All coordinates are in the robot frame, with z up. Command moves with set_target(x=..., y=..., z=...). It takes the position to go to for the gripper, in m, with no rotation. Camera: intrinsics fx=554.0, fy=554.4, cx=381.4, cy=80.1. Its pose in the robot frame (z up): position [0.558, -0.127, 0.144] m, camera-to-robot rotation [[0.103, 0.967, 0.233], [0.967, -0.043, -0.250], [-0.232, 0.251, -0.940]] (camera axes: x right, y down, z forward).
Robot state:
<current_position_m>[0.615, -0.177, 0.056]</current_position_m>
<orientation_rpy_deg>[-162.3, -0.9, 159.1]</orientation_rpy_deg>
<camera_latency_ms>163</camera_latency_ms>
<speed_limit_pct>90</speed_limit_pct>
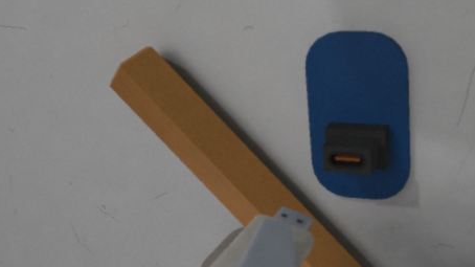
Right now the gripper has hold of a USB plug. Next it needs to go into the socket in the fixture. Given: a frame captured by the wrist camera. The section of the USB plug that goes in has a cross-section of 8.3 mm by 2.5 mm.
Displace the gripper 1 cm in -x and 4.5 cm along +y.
set_target(x=0.605, y=-0.132, z=0.056)
